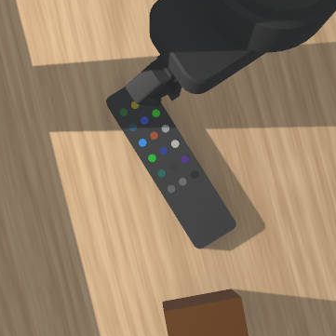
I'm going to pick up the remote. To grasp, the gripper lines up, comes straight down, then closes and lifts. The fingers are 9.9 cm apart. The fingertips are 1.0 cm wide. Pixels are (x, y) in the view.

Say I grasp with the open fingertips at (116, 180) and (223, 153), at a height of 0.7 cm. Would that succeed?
Yes
